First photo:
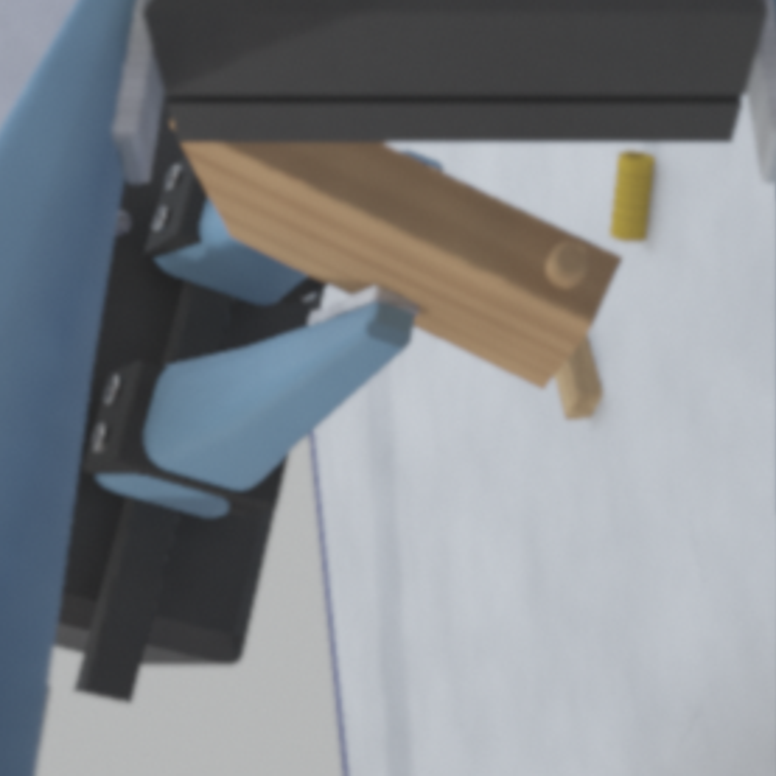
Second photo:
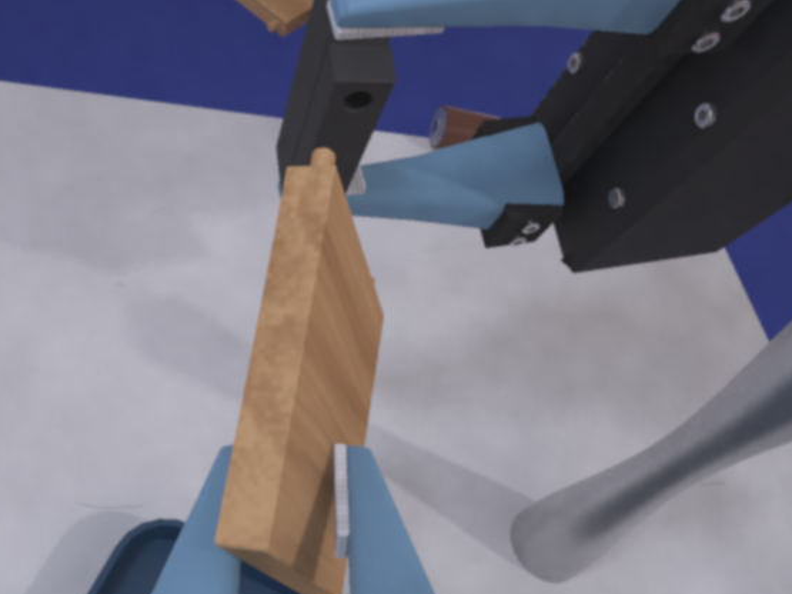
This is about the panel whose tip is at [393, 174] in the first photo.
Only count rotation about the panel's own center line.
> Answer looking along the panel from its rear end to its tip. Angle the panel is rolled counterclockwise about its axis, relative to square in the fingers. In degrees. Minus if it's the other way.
15
